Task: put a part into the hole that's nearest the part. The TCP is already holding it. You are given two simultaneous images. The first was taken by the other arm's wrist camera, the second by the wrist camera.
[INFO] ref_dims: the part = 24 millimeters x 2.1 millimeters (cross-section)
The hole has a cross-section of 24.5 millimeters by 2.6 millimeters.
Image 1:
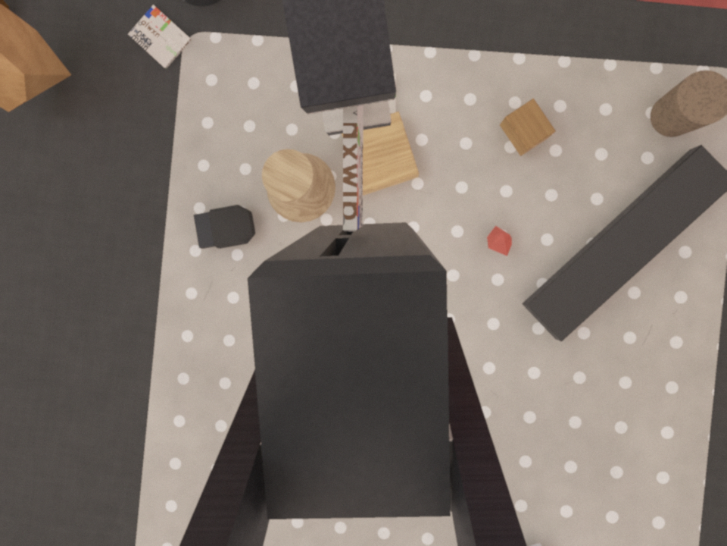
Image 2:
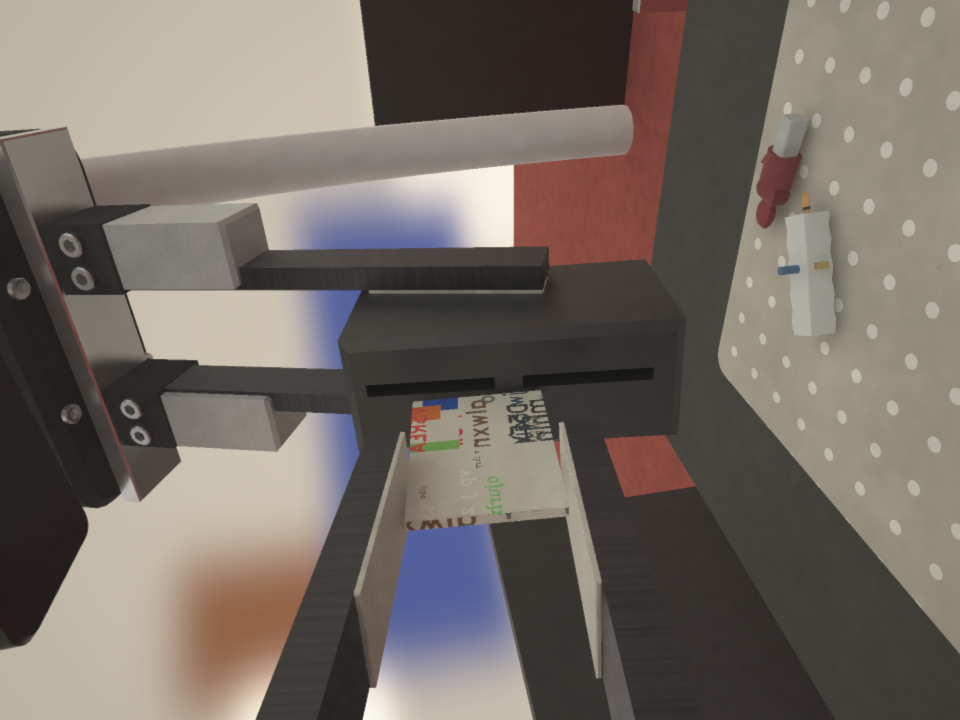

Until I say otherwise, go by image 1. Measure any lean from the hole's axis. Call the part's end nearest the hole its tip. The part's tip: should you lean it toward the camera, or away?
away

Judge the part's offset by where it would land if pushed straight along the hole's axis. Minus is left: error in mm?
3.0 mm

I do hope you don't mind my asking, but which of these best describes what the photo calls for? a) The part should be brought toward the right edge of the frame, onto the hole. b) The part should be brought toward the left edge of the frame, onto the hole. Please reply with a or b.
b

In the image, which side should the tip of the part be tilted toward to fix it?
Right

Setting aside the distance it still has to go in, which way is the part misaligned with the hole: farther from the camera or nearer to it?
Farther

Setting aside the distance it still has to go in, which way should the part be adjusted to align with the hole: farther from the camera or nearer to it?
Nearer
